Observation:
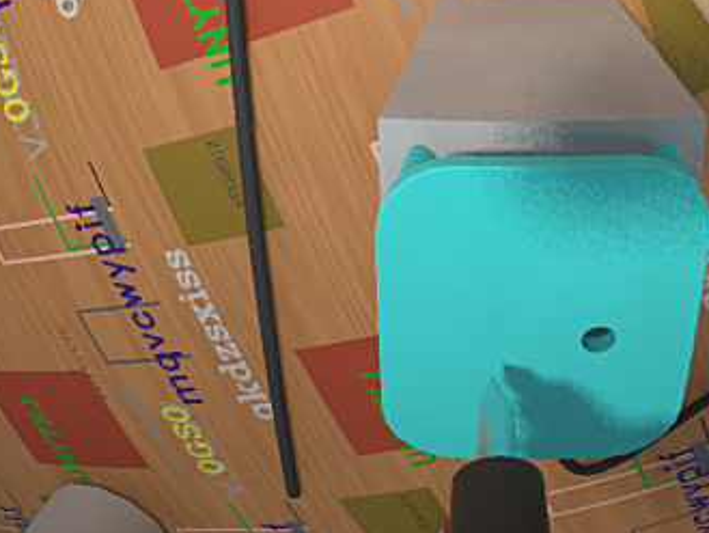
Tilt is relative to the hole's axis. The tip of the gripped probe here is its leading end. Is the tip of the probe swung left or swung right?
It's swung left.
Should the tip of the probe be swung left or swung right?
It should be swung right.
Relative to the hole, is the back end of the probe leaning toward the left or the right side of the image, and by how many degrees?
Toward the right side, 3 degrees
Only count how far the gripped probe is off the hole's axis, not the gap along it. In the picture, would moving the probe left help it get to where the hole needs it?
No
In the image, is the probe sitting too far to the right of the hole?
No
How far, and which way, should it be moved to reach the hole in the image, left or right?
18.0 mm right
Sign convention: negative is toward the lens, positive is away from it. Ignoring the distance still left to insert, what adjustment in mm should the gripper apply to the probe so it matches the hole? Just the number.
-1.3
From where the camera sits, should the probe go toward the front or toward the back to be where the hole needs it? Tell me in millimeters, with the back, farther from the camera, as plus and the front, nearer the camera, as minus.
-1.3 mm
